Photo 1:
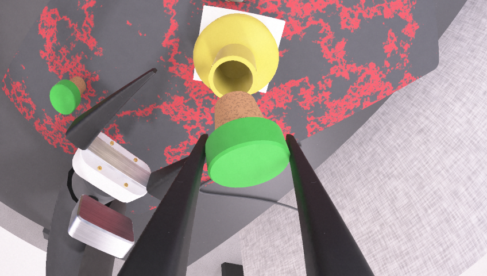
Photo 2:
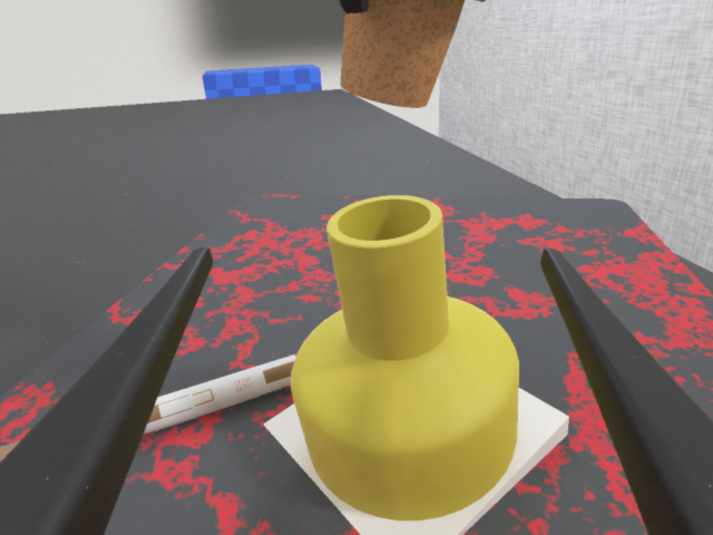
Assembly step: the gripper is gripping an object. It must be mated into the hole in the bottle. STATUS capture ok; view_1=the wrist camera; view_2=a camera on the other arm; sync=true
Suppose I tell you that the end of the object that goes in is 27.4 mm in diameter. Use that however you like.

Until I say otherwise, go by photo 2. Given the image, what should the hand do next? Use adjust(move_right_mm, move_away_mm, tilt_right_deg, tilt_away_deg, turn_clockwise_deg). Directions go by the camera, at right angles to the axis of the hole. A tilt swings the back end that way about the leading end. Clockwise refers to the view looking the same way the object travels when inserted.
adjust(-4.2, -0.5, -19, 1, 0)
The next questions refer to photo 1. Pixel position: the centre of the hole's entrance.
(232, 79)
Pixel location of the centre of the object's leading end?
(235, 107)
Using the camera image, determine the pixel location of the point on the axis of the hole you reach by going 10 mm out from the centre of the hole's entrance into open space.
(232, 85)
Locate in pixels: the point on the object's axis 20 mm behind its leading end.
(242, 134)
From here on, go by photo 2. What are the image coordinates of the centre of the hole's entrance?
(383, 218)
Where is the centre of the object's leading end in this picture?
(383, 93)
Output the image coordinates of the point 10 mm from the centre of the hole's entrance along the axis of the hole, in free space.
(379, 186)
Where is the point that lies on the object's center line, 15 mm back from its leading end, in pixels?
(397, 32)
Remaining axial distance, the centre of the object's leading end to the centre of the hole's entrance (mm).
35.4 mm
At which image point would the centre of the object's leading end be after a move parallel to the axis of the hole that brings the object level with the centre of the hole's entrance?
(397, 215)
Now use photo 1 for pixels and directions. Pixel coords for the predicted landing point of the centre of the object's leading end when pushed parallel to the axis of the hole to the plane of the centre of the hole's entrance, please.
(237, 83)
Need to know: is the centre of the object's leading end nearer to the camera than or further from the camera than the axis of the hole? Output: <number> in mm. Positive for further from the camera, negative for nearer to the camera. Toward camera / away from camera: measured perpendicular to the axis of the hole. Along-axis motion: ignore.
2.7
